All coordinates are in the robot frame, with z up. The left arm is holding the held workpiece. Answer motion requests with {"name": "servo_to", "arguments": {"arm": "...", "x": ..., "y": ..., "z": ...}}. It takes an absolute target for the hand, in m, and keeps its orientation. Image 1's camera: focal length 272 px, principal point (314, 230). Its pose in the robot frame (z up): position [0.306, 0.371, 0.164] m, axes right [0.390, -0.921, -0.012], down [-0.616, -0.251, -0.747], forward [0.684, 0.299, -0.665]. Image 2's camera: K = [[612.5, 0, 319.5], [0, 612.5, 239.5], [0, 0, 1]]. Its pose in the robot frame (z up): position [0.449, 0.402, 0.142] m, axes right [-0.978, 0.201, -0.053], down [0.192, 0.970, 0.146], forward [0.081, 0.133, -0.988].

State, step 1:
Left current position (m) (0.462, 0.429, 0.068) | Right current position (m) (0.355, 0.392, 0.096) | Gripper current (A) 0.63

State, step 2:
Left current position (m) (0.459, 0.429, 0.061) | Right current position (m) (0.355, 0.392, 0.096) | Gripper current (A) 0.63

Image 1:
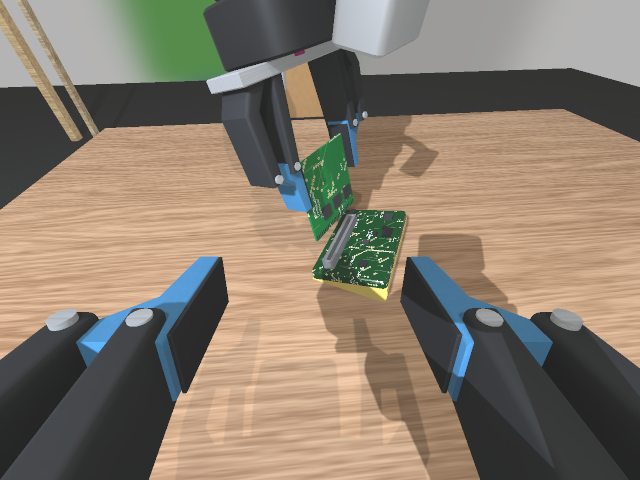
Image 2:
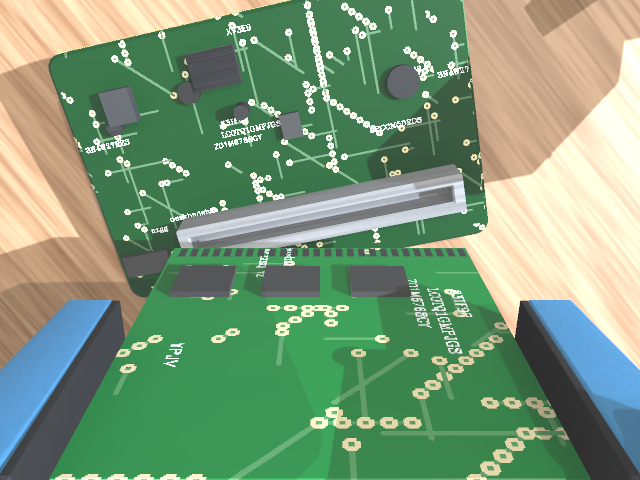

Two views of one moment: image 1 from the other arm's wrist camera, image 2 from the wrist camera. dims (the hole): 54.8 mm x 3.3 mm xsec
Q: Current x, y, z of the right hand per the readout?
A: (0.355, 0.392, 0.096)
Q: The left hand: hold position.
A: {"name": "servo_to", "arguments": {"arm": "left", "x": 0.459, "y": 0.429, "z": 0.061}}
